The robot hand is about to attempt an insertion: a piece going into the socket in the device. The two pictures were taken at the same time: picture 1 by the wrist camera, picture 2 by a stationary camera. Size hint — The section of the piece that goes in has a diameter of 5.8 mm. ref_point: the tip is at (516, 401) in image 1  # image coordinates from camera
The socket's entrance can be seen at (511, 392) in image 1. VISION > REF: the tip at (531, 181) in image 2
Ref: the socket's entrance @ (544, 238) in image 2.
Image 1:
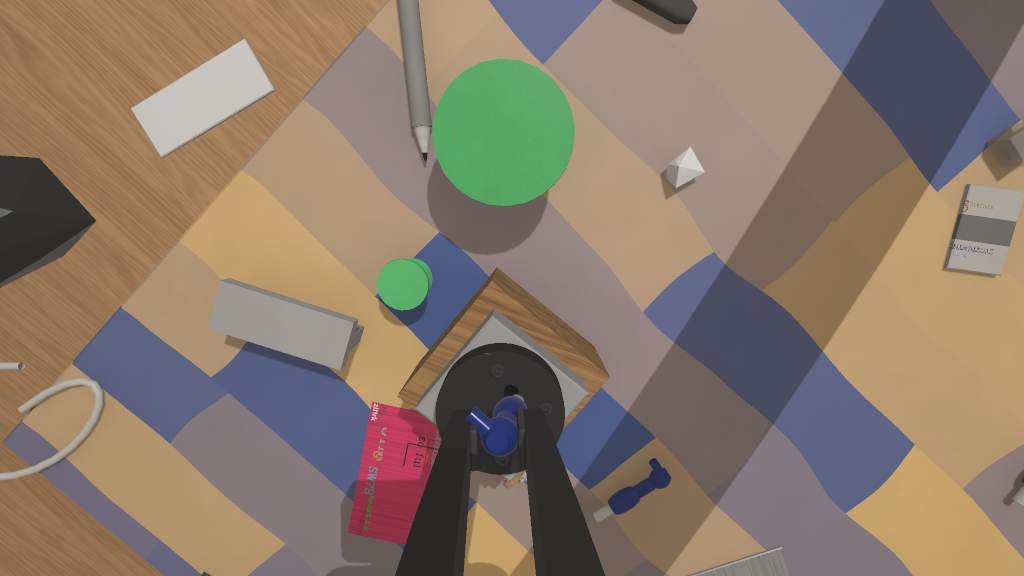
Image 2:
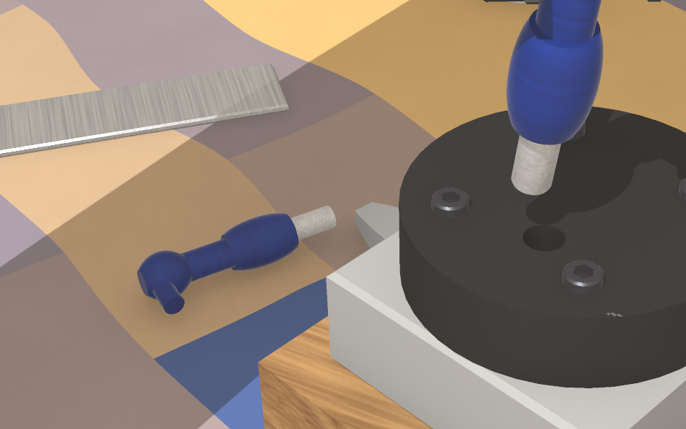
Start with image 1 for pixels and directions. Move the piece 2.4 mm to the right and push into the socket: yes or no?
No. That move goes the wrong way. Tilt the piece's back end 6.3 degrees to the right and 7.8 degrees away from the viewer, pivoting on its tip. Shift the piece 2.4 mm to the left. Then push it straight in.
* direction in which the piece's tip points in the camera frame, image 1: [0.12, -0.02, 0.99]
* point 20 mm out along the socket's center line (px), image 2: (552, 124)
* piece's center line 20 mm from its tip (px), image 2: (554, 73)
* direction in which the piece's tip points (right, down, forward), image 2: [-0.05, 0.69, 0.72]
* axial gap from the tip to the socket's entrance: 10.1 mm
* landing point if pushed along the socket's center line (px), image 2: (527, 236)
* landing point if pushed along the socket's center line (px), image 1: (516, 392)
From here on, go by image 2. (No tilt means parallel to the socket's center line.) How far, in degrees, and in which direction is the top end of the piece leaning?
6.3° to the right
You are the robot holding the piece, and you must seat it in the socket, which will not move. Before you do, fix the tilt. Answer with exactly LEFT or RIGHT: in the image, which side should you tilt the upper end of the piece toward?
LEFT
